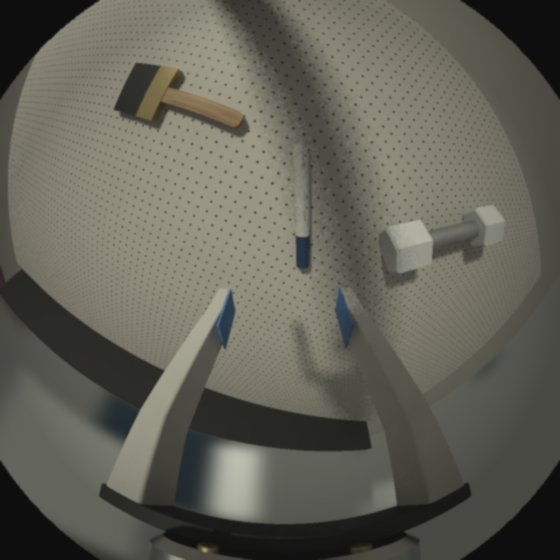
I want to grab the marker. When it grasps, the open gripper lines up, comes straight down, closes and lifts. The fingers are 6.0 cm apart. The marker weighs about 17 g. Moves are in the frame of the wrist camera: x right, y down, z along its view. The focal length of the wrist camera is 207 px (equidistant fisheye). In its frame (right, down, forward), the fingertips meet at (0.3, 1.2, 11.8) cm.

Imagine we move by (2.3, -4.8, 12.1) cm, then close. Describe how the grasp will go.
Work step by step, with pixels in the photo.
Open fingertips: (276, 249) and (327, 248)
Their height above the table: 0.7 cm
Way in: clear.
The fingers overlap it by 0.9 cm from their tips.
Width at the pads: 1.6 cm
Once gripped, the pads press on it head-on.
Weight: about 17 g
Center of mass: (302, 208), 4.8 cm horizontally from the middle of where it's gripped
The pads can hold that.
Answer: It's held firmly, and lifts cleanly.
